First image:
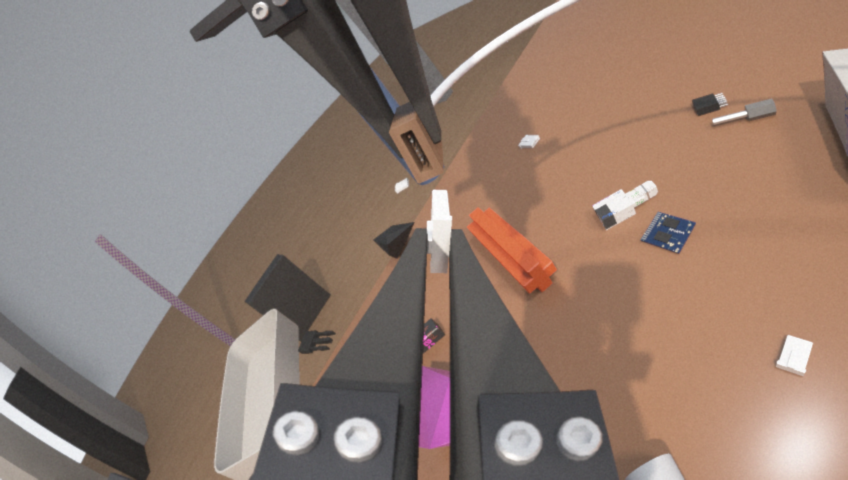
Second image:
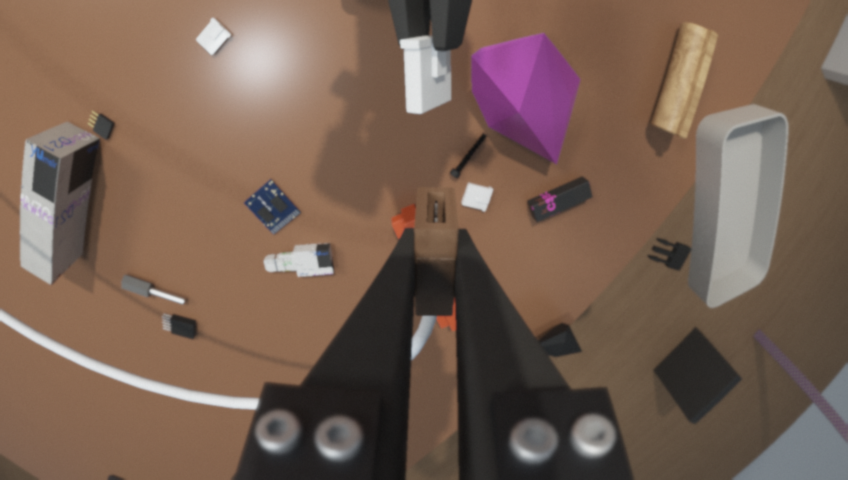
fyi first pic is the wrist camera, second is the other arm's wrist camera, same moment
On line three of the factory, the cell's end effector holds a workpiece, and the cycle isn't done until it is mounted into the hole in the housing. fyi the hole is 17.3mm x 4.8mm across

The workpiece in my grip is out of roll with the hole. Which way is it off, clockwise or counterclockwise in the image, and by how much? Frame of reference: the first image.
Clockwise, by 28°.
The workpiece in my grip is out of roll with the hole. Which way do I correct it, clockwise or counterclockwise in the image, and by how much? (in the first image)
Counterclockwise, by 28°.
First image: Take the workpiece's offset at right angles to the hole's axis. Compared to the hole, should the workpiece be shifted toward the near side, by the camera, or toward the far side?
Toward the near side, 10.8 mm.
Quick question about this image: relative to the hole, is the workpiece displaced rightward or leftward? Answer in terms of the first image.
It's displaced rightward.
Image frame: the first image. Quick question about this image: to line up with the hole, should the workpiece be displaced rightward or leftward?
It should be displaced leftward.
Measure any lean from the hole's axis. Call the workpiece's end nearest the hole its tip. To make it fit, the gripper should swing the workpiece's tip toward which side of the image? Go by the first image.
Right
